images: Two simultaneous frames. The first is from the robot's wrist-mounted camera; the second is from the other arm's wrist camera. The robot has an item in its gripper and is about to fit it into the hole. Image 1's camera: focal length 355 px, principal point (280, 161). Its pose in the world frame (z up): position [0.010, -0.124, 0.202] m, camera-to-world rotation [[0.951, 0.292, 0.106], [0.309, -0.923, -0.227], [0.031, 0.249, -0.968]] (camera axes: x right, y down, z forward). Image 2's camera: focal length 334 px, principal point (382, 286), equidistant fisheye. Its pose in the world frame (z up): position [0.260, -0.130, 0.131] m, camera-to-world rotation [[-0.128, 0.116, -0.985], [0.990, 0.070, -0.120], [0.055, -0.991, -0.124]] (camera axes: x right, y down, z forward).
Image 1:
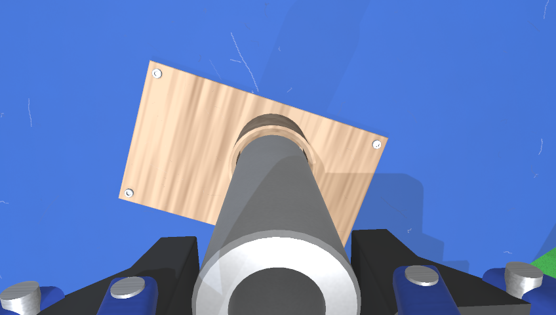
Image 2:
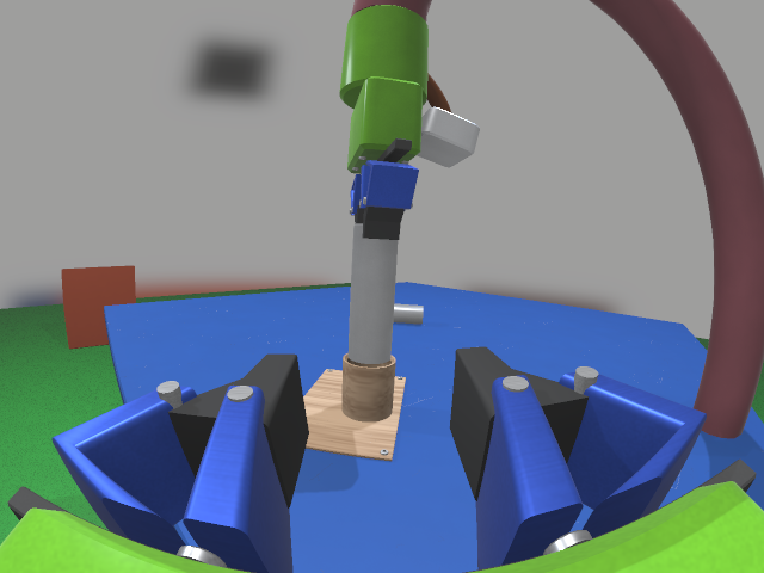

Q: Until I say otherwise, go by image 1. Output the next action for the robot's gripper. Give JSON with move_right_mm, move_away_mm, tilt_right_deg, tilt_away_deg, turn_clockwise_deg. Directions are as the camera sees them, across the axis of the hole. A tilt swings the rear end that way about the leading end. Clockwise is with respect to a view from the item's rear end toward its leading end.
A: {"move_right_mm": 0.0, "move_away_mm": -0.1, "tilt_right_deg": 0, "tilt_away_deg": 0, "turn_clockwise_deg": 0}
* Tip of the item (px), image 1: (272, 170)
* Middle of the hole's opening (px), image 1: (272, 168)
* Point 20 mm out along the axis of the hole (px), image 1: (272, 182)
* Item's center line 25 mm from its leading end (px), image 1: (273, 187)
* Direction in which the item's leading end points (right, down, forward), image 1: [-0.03, -0.25, 0.97]
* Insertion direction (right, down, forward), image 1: [-0.03, -0.25, 0.97]
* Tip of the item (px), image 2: (369, 356)
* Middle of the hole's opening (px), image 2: (369, 358)
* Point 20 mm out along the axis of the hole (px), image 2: (370, 333)
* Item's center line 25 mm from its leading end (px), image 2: (371, 324)
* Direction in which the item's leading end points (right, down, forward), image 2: [-0.06, 0.99, 0.12]
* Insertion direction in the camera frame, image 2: [-0.06, 0.99, 0.12]
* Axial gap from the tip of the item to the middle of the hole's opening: 1.5 mm
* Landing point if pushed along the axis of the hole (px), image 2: (369, 358)
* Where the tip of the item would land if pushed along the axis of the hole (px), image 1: (272, 169)
